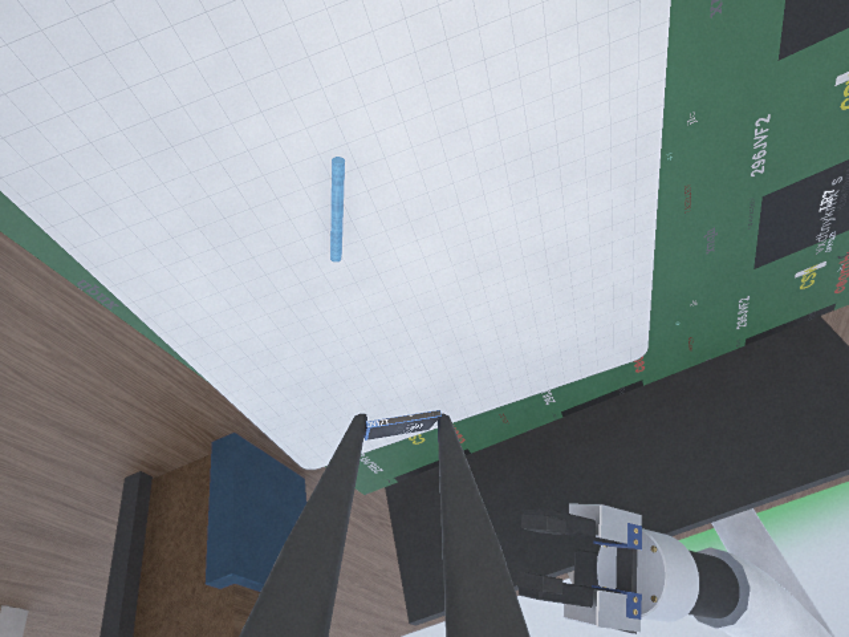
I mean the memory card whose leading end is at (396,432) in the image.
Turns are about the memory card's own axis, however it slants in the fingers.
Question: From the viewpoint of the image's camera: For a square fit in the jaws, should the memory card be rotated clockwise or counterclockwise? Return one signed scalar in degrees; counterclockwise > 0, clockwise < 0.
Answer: -10

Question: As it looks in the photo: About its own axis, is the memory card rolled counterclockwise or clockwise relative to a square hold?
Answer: counterclockwise

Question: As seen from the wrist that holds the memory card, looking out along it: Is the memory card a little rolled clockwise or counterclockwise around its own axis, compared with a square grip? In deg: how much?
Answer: counterclockwise, 10 degrees

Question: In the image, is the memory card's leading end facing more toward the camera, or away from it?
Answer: away
